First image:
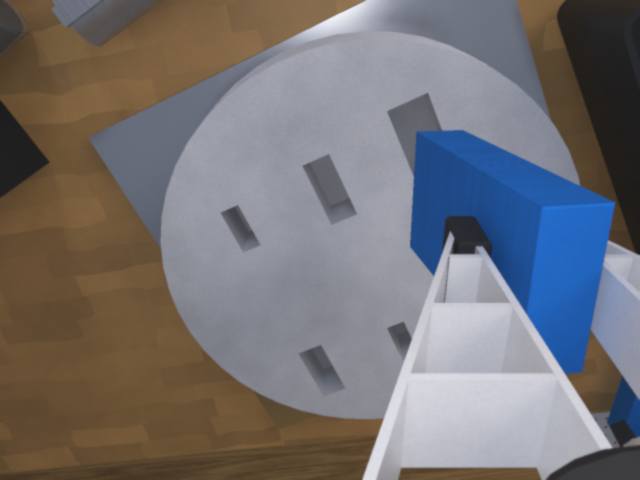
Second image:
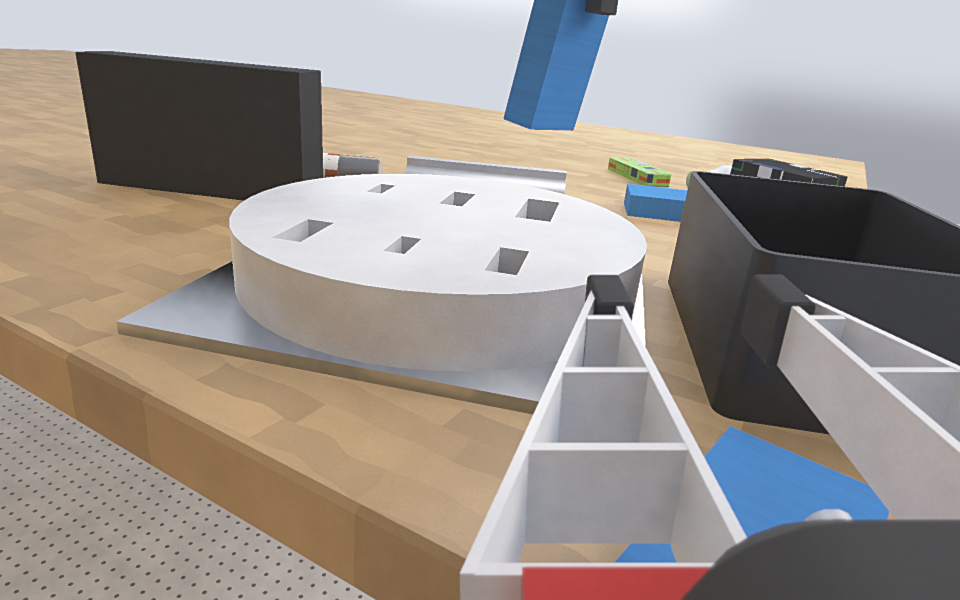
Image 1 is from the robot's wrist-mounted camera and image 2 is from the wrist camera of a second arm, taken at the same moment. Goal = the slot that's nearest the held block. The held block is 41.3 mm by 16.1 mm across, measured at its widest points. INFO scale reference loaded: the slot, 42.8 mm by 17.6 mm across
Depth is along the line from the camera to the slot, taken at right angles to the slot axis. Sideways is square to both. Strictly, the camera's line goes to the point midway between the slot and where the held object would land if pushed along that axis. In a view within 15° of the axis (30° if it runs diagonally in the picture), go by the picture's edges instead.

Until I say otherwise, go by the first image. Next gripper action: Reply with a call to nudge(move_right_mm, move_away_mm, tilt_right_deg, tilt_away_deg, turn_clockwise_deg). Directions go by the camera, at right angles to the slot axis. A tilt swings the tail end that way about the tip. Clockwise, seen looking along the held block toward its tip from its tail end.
nudge(4.2, 0.1, -10, -1, -25)
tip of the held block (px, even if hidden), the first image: [434, 189]
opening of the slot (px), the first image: [425, 149]
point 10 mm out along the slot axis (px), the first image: [430, 156]
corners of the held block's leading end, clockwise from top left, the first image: [417, 132], [460, 130], [451, 242], [410, 245]
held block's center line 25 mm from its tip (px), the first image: [462, 212]
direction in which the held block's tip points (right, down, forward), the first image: [-0.16, -0.36, 0.92]
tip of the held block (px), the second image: [539, 125]
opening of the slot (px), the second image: [538, 209]
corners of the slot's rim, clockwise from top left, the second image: [528, 198], [559, 202], [550, 221], [514, 217]
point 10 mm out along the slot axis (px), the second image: [540, 190]
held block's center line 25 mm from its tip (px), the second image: [554, 73]
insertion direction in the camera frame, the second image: [-0.08, 0.92, 0.39]
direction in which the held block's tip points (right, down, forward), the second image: [-0.24, 0.88, 0.42]
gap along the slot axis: 41.9 mm
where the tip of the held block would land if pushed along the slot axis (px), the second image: [530, 208]
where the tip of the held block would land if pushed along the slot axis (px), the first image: [416, 154]
